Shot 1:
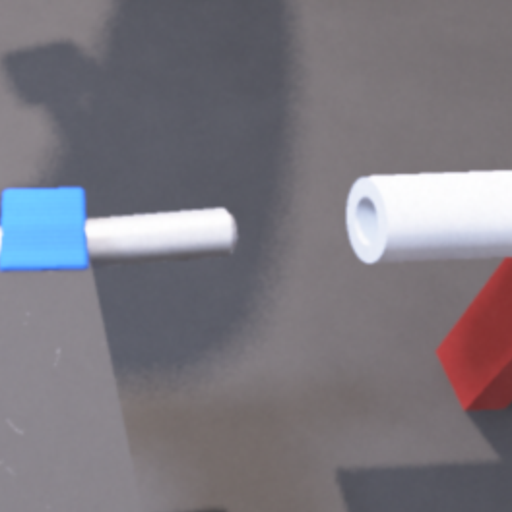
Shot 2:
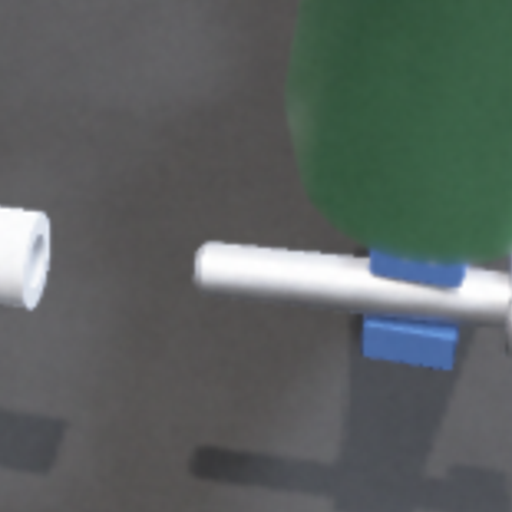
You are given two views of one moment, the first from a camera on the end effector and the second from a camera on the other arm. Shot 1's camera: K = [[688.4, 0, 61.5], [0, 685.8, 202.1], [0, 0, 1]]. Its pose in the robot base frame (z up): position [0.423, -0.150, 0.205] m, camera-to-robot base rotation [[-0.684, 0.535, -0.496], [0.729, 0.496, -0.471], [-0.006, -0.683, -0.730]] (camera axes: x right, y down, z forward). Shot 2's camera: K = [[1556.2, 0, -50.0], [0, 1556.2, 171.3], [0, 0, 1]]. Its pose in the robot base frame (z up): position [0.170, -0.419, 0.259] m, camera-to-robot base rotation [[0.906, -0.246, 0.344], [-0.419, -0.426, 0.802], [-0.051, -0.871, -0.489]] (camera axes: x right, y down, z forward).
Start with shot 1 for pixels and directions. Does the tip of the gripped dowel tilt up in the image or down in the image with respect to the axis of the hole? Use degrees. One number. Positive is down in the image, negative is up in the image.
-2

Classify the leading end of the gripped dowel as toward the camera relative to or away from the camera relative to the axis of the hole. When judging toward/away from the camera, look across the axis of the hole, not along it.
toward

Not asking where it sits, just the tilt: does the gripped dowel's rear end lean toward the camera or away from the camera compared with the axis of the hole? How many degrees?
2° toward

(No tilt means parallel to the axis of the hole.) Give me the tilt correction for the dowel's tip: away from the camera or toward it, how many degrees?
Toward the camera, 2°
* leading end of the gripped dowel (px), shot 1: [231, 232]
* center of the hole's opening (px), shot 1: [366, 220]
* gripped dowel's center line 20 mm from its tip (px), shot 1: [146, 239]
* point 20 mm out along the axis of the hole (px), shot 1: [282, 223]
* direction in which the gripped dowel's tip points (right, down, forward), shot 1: [0.99, -0.08, 0.07]
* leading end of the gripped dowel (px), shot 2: [196, 268]
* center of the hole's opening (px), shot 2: [36, 261]
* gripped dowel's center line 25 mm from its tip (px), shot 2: [321, 281]
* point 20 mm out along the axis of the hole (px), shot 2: [129, 274]
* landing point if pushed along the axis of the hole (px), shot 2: [40, 246]
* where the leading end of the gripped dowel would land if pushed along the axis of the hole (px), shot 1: [373, 226]
